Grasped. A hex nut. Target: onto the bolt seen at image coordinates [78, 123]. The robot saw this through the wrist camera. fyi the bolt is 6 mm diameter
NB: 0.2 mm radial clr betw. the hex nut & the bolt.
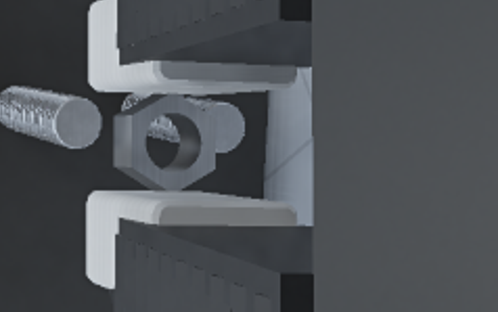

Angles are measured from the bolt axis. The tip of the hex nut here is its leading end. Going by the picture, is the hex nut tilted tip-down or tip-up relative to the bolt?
tip-down
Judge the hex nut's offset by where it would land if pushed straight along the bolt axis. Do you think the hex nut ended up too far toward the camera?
No
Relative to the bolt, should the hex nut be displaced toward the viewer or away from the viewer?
Toward the viewer
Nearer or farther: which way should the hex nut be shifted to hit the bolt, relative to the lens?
Nearer
